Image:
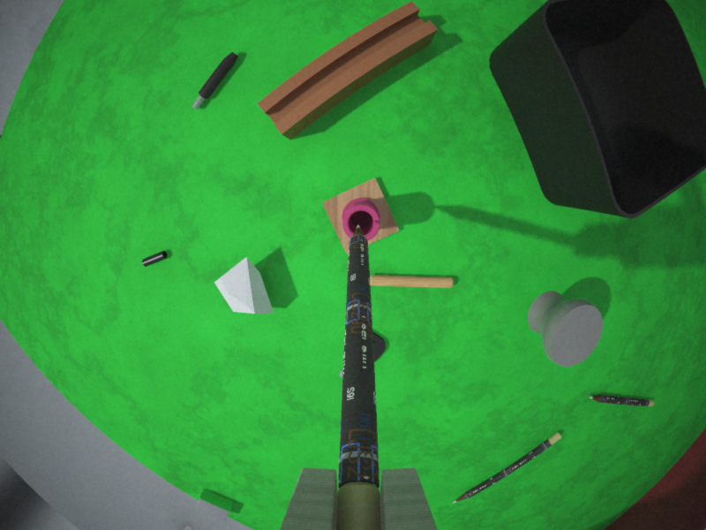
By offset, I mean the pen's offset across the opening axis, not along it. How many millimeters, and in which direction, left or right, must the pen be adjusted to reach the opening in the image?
1.6 mm, right

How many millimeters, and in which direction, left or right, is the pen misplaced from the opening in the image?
1.6 mm, left

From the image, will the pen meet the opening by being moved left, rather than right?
No

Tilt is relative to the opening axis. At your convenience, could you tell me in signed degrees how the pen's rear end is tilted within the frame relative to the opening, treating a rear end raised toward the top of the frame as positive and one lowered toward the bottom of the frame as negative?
-18°

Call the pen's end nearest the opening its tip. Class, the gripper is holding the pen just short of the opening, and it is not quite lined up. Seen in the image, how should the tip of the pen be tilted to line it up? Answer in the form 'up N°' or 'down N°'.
down 18°

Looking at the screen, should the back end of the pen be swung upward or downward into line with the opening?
upward
